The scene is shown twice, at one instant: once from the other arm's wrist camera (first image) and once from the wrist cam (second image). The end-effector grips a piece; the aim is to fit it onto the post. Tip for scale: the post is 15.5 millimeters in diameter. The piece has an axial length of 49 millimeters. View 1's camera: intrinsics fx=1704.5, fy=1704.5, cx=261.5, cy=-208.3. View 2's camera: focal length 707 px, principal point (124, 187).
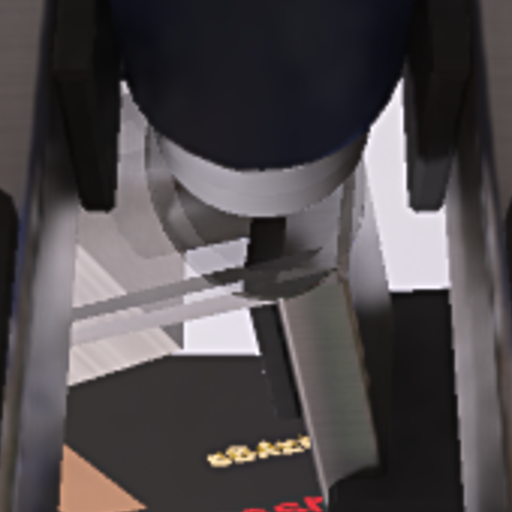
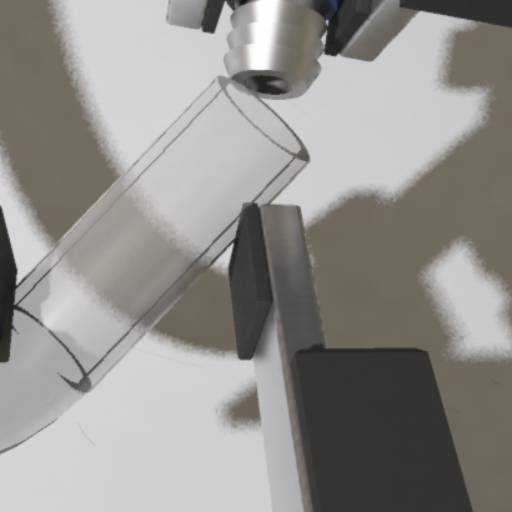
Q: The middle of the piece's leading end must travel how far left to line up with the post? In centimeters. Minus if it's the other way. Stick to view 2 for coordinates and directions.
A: 0.00
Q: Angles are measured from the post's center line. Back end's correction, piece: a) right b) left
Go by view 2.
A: a
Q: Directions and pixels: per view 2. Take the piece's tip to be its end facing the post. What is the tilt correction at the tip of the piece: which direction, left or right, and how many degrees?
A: Left, 34°
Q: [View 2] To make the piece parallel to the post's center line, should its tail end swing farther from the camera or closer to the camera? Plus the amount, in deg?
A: closer, 6°
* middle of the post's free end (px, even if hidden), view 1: (262, 133)
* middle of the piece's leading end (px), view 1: (261, 163)
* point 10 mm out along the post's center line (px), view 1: (262, 189)
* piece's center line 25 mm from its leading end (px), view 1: (105, 216)
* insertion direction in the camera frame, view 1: [0.00, -0.59, -0.81]
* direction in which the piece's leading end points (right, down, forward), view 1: [0.54, -0.35, -0.77]
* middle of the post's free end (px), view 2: (268, 85)
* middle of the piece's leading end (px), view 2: (262, 118)
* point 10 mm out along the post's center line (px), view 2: (259, 144)
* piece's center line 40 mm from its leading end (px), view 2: (87, 303)
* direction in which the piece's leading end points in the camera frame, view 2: [0.69, -0.72, 0.00]
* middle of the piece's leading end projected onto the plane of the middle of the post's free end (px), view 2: (268, 85)
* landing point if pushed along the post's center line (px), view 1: (261, 131)
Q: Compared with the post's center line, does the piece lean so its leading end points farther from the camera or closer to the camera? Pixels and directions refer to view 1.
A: closer
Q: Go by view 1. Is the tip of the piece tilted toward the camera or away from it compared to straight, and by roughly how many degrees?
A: Toward the camera, 12°
